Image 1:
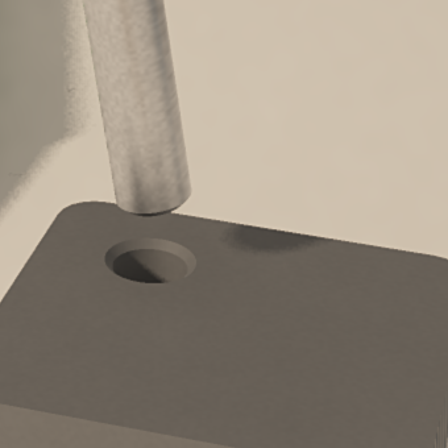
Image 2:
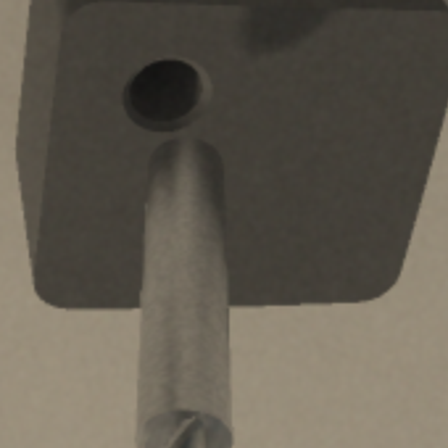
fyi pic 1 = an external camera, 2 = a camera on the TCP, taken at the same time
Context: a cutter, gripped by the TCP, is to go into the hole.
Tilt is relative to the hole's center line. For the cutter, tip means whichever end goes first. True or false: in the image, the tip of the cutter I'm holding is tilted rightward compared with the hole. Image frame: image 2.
True
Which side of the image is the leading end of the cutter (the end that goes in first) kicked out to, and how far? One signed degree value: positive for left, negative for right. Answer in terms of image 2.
-11°
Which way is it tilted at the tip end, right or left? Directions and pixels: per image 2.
right
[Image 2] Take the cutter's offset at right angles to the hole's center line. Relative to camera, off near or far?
Far
